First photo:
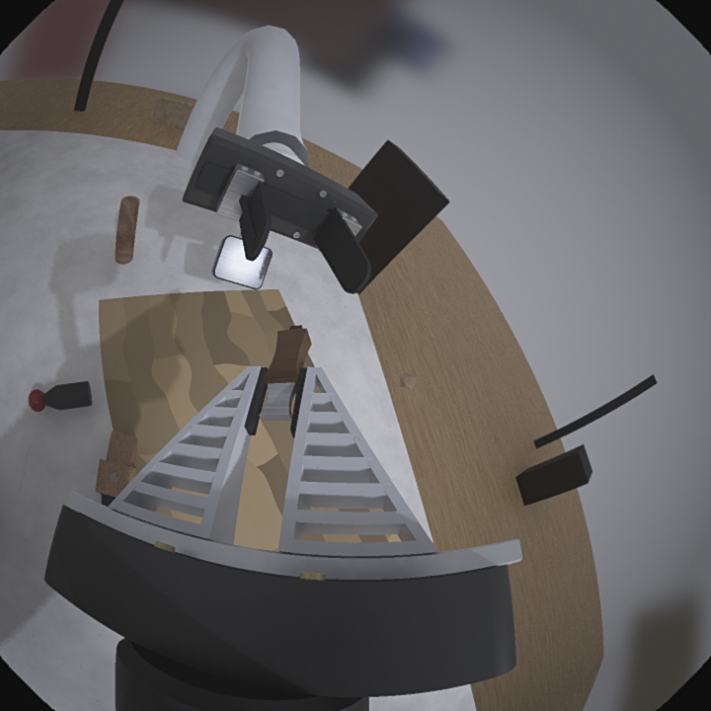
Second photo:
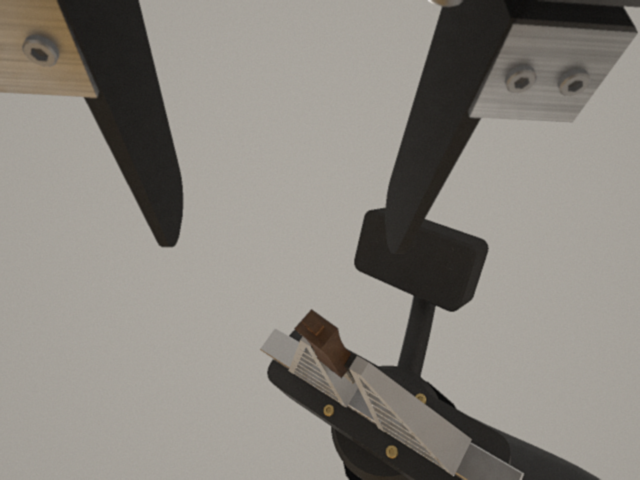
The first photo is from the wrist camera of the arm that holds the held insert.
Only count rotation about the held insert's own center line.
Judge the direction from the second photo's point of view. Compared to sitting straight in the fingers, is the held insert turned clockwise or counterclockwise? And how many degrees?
clockwise, 7°
